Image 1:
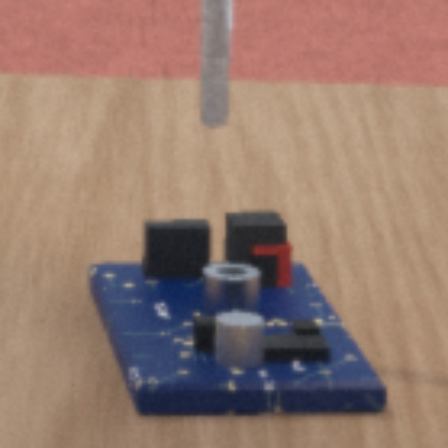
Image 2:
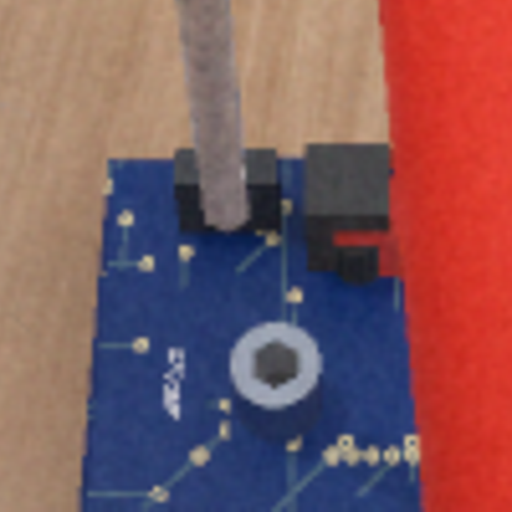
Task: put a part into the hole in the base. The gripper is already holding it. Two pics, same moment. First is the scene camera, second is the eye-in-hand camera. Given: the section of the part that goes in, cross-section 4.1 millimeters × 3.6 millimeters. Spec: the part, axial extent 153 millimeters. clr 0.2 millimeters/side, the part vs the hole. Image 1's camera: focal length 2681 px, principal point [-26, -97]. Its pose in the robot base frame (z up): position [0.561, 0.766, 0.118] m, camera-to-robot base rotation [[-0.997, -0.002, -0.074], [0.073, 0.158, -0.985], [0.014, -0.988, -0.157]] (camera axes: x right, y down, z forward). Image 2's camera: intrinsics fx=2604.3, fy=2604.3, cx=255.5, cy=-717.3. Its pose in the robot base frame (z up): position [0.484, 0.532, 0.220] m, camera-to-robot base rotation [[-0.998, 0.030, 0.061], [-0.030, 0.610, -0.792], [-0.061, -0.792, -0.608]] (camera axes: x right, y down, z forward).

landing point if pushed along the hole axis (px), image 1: [209, 268]
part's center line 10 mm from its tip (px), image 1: [215, 52]
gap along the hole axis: 20.5 mm
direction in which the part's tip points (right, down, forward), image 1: [-0.01, 0.99, 0.15]
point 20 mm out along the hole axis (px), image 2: [261, 230]
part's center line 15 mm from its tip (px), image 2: [214, 100]
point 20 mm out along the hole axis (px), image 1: [235, 130]
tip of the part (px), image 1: [213, 124]
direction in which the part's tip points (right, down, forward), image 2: [0.06, 0.79, 0.61]
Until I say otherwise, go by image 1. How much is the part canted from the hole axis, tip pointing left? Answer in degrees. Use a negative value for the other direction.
0
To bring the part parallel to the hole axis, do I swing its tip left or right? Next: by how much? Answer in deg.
0°
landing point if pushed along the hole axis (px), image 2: [242, 348]
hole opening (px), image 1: [231, 271]
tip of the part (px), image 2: [226, 211]
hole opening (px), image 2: [275, 364]
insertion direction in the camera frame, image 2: [0.06, 0.79, 0.61]
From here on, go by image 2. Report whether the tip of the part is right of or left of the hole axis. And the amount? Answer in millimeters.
2.7 mm left
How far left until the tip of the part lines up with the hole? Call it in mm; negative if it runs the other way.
-2.7
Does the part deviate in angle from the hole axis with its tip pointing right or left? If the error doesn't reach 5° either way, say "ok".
ok
